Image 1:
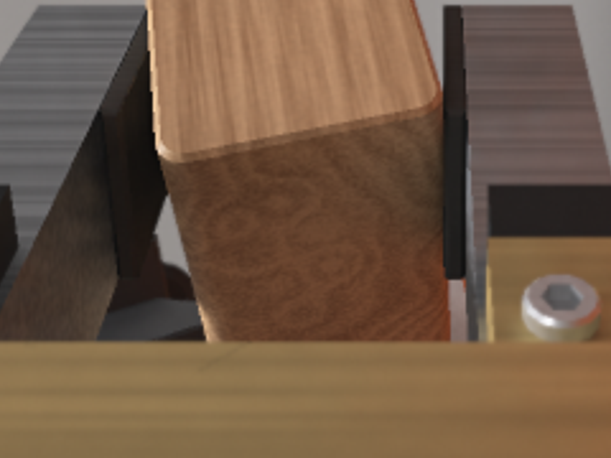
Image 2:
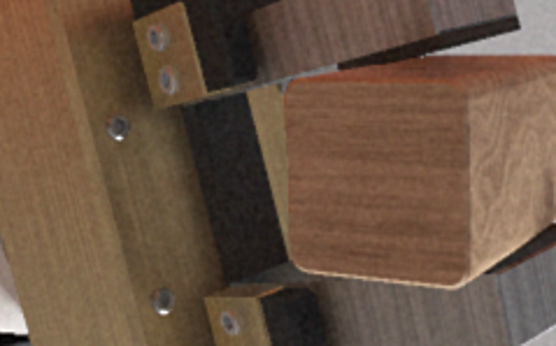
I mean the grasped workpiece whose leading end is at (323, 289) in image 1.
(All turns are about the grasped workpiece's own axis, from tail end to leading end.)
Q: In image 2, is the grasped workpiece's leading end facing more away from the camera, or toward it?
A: Toward

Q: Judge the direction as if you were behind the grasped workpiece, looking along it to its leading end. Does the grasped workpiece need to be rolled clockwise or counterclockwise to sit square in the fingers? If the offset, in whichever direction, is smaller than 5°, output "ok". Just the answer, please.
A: Clockwise
